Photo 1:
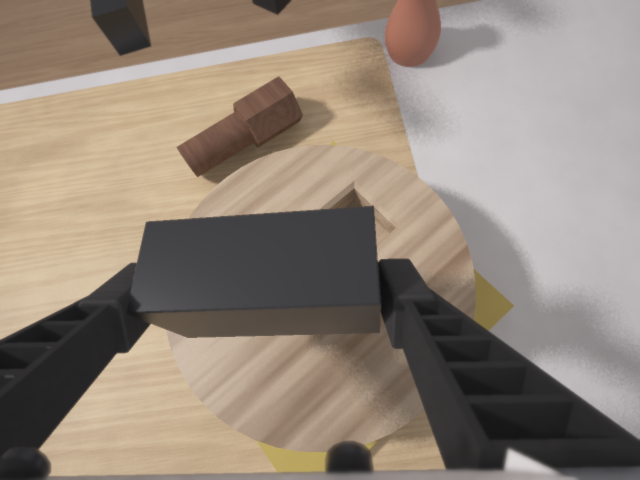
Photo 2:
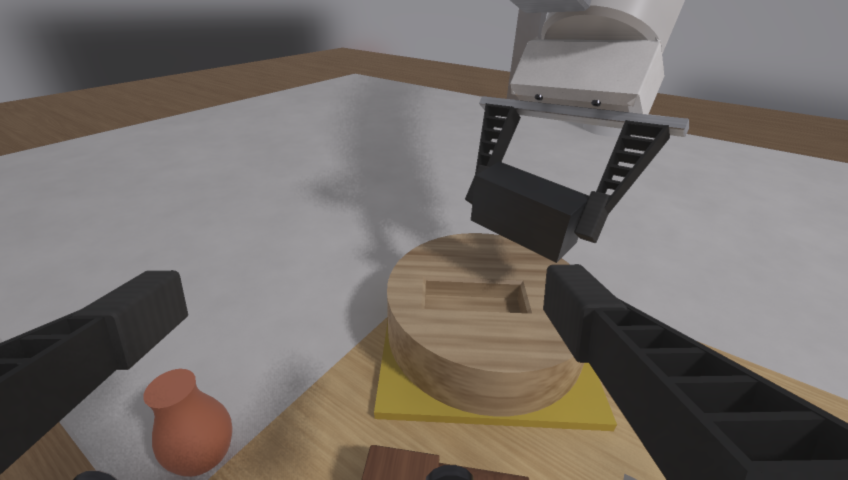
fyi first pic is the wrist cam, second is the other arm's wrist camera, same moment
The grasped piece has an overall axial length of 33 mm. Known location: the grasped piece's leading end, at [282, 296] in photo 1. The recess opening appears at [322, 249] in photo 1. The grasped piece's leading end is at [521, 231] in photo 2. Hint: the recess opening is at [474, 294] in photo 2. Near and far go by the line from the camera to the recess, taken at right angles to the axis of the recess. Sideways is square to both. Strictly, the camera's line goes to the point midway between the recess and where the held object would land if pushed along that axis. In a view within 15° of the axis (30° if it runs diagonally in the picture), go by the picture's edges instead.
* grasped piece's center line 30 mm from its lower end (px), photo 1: [254, 262]
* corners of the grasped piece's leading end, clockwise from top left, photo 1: [200, 265], [373, 256], [378, 331], [189, 336]
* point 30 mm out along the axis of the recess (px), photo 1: [315, 222]
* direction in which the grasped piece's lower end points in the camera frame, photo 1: [0.14, 0.41, 0.90]
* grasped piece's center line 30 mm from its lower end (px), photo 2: [530, 189]
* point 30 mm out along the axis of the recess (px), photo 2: [479, 255]
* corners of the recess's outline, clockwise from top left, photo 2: [425, 278], [520, 282], [528, 311], [424, 306]
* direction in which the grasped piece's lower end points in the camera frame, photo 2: [-0.01, 0.78, 0.62]
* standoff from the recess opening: 37.8 mm
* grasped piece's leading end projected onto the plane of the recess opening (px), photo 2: [512, 280]
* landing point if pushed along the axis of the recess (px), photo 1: [299, 315]
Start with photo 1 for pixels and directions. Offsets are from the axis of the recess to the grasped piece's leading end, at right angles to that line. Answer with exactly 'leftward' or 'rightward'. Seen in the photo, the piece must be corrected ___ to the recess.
rightward
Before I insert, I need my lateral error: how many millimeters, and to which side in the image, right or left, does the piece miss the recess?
20.5 mm, left
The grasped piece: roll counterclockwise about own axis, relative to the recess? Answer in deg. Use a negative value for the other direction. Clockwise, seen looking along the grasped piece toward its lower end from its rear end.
-40
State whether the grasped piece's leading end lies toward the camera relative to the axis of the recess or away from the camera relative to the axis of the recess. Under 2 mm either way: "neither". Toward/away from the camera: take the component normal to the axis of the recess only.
toward
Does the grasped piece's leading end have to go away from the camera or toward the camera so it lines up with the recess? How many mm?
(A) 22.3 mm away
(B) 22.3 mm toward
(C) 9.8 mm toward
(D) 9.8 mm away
A
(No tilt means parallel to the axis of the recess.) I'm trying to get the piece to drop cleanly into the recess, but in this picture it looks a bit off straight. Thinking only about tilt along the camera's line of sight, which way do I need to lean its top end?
Toward the camera
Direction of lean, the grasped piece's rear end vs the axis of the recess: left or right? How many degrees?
left, 1°
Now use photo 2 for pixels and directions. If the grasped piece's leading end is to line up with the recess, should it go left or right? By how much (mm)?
left, 22.2 mm
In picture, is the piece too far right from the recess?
Yes
